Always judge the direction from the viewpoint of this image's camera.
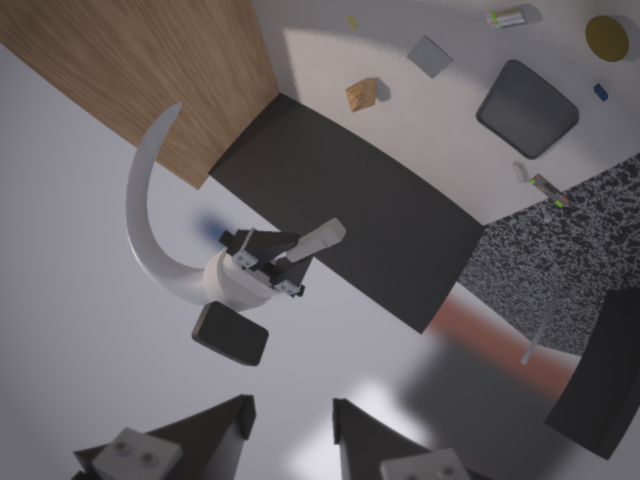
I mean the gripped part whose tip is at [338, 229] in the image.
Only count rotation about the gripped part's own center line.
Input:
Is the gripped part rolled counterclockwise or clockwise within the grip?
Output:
clockwise
